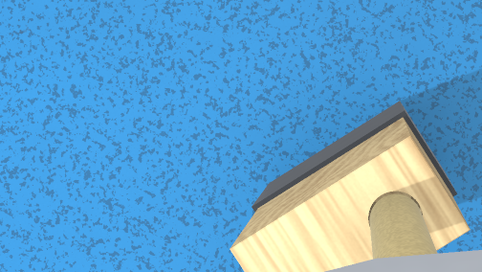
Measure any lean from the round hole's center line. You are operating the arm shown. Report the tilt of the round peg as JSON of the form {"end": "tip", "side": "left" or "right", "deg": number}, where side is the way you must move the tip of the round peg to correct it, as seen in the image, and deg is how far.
{"end": "tip", "side": "right", "deg": 1.9}
